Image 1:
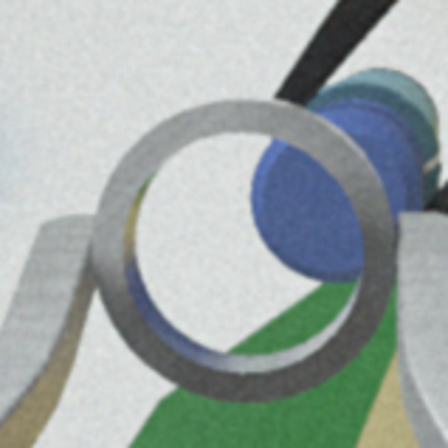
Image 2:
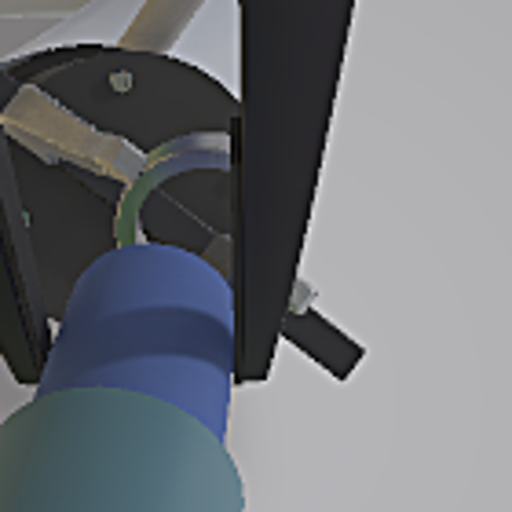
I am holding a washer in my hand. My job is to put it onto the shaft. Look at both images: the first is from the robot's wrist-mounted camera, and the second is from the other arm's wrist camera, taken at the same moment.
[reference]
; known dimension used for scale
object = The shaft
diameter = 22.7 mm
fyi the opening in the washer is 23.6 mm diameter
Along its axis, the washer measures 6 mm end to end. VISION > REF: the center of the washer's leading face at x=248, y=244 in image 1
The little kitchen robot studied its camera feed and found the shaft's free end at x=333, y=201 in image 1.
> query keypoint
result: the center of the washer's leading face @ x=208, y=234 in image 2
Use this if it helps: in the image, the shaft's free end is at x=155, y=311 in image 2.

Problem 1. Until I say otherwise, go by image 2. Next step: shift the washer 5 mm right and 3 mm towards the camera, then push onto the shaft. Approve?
Not yet. That move goes the wrong way. Move the washer 5 mm left and 3 mm towards the camera. Then slide it straight on.
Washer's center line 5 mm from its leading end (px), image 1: x=242, y=253
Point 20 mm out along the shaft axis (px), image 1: x=317, y=228
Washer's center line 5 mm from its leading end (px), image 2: x=210, y=219
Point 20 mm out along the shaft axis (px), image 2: x=172, y=243
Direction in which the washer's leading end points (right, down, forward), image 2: [-0.05, 0.61, -0.79]
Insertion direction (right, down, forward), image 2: [-0.08, 0.58, -0.81]
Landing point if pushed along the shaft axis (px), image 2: x=189, y=336
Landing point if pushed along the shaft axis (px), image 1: x=288, y=200
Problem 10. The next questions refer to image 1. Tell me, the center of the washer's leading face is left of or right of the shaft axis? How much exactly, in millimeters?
Left, 6 mm
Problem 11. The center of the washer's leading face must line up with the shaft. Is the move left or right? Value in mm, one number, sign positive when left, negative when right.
-6
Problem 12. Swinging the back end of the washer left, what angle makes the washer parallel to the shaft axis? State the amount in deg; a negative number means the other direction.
3
